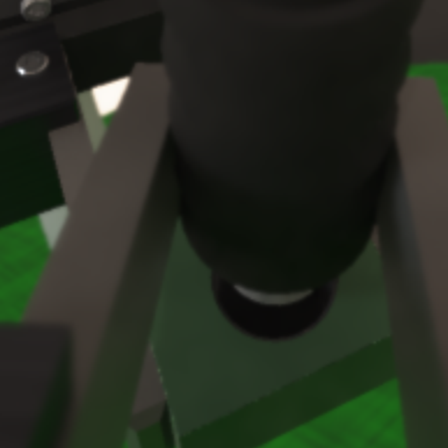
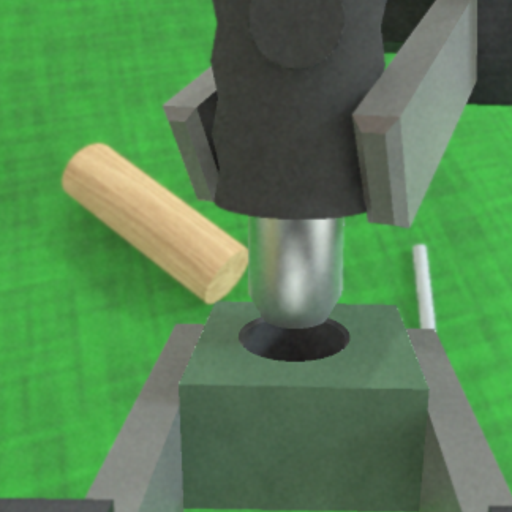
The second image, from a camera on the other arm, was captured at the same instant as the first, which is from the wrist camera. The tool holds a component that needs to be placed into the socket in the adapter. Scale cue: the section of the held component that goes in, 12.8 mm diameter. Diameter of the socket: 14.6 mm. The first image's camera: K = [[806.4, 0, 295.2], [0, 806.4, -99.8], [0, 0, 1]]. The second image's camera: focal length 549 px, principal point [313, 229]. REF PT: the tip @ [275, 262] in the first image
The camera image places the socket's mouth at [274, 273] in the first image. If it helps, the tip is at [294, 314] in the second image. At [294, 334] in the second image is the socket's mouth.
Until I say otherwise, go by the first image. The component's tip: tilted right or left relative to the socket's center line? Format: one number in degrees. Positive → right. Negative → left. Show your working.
Tip at [275, 262]
30 mm back along its center line: [282, 118]
If it were straight, that would be at [282, 119]
The difference has a component of 0.4 px right
At about 10.39 px/mm, that's 0.4 / 10.39 = 0.0 mm
Its rear end leans asin(0.0 / 30) = 0° that way
Answer: 0
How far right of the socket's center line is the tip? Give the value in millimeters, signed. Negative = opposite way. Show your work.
Tip at [275, 262], socket at [274, 273]
Gap along the axis ≈ 3.1 mm
Pushed straight in, it lands at [274, 273]
Its miss has a component of 0.1 px left
Scale that way ≈ 8.12 px/mm
Offset = 0.1 / 8.12 = 0.0 mm
Answer: 0.0
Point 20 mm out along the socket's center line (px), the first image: [279, 189]
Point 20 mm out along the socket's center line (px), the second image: [296, 195]
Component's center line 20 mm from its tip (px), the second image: [296, 171]
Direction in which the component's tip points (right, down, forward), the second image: [-0.02, 0.97, 0.25]
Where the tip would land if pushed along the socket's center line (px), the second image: [294, 334]
